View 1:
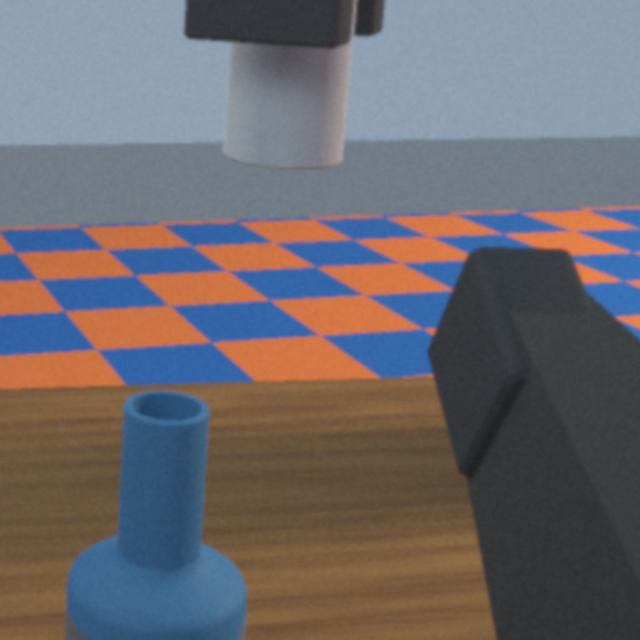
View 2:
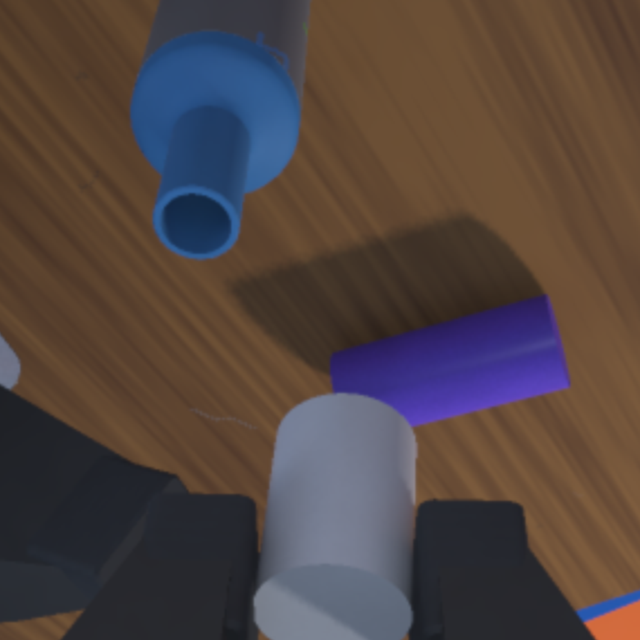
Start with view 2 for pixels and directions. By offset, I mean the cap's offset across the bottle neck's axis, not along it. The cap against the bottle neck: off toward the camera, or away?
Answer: away
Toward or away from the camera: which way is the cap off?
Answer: Away from the camera
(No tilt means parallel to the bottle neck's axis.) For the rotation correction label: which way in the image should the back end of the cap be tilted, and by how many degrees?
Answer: Right, 2.5°
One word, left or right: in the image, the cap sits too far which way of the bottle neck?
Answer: right
